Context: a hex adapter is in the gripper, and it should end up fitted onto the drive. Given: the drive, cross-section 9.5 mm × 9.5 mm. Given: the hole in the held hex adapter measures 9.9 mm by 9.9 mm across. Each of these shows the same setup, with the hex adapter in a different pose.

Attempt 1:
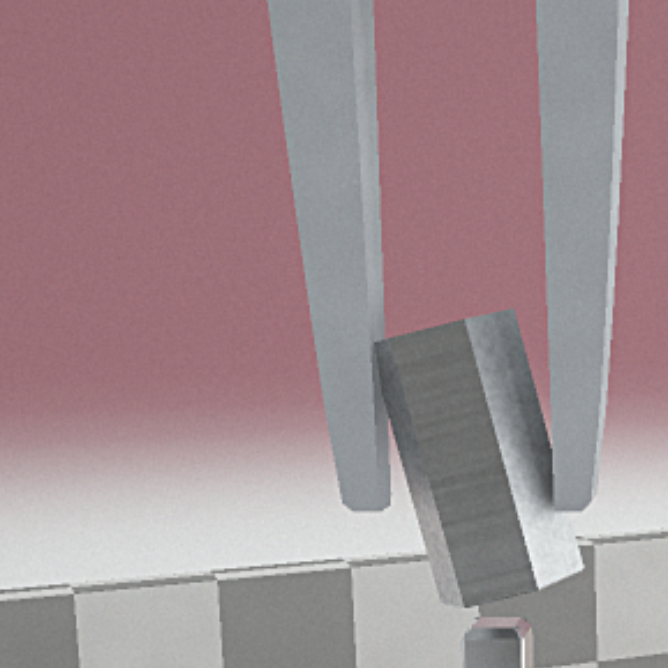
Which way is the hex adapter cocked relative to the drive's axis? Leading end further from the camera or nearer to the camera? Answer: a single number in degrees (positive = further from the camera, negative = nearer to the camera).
-4

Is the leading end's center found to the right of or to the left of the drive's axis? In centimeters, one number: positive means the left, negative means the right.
-0.26

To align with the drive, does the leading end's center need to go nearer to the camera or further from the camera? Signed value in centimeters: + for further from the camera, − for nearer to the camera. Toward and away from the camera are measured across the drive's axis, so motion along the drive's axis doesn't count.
0.42

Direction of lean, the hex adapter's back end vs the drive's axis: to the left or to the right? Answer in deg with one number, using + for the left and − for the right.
13

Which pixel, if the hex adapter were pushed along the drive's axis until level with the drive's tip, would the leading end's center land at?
x=514, y=627

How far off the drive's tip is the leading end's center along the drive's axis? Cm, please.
0.62 cm

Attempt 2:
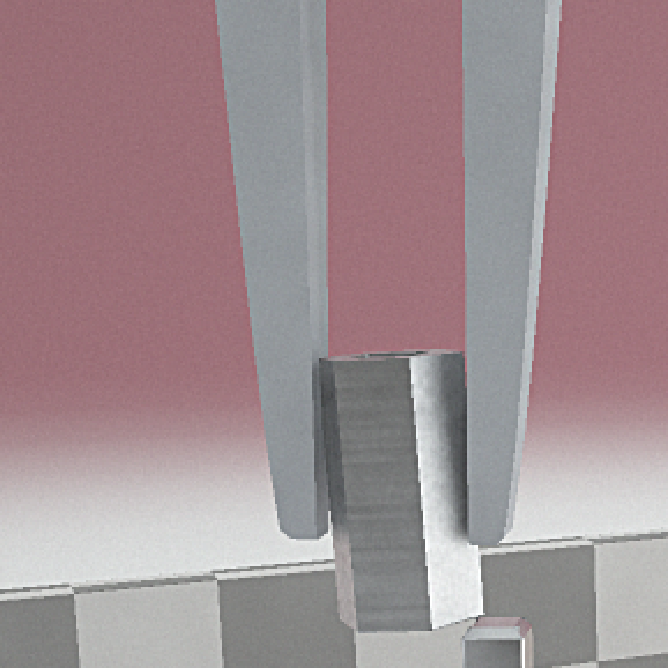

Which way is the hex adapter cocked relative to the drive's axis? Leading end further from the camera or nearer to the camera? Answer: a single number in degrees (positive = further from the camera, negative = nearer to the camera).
-1

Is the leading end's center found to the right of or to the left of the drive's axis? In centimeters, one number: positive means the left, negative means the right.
1.28

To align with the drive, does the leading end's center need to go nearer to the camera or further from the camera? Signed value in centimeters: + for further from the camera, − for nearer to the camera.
-0.29

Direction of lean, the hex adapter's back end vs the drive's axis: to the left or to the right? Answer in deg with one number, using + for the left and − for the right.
2

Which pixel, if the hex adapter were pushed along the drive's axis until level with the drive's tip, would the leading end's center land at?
x=412, y=622

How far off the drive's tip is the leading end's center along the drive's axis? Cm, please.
0.06 cm

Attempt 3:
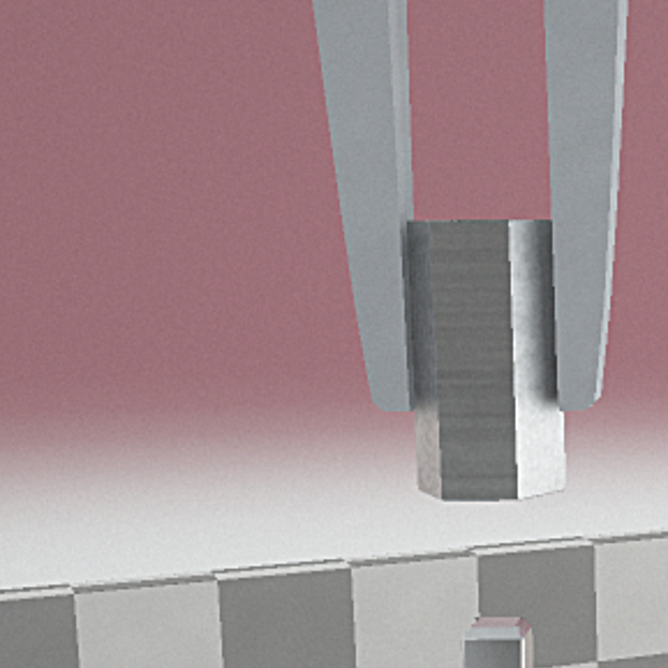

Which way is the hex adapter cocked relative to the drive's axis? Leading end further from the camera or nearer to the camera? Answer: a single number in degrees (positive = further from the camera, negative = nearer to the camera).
0

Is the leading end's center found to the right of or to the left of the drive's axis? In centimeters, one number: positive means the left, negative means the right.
0.00

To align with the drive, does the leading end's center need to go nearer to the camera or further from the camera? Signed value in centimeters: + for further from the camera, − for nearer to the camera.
0.00

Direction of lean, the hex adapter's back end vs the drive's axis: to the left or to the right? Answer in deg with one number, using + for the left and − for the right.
0

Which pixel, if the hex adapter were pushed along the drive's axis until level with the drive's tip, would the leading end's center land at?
x=496, y=622

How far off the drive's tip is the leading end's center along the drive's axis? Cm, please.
2.05 cm

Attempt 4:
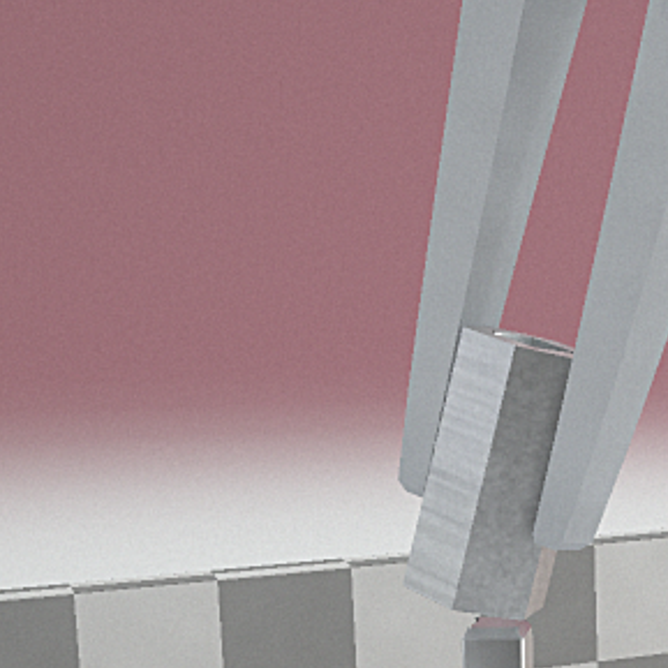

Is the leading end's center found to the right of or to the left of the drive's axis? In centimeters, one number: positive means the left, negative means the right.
0.33

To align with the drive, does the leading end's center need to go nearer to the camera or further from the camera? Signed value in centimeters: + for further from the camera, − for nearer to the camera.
-0.21

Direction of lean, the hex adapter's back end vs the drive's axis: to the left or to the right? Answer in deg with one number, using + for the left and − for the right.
-15

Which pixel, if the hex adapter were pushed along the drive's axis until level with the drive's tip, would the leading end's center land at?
x=474, y=620

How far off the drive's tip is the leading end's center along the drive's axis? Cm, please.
0.36 cm

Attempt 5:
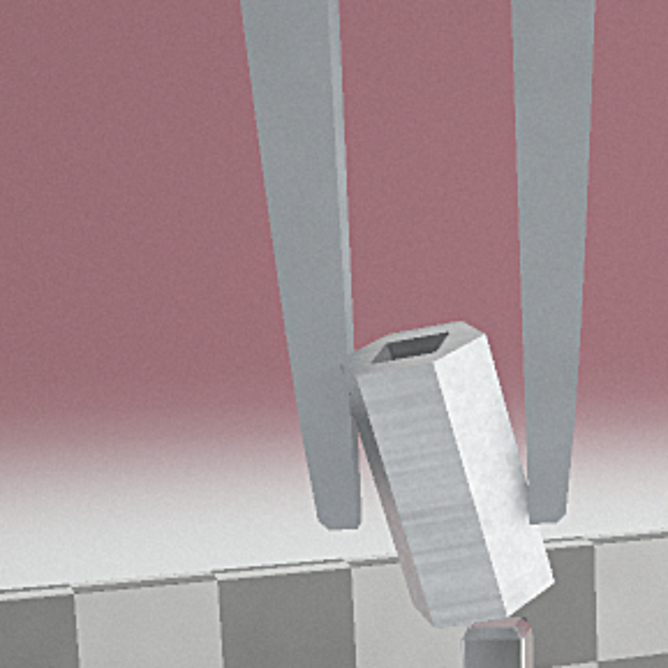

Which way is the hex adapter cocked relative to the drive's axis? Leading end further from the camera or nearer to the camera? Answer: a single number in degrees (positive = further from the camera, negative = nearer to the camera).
11

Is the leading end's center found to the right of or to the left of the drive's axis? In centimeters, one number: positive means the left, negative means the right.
0.18

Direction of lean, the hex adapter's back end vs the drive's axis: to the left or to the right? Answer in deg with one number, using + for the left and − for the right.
13

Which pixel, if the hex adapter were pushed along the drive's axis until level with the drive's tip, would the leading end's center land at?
x=485, y=622

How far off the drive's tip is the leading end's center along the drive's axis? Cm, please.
0.42 cm
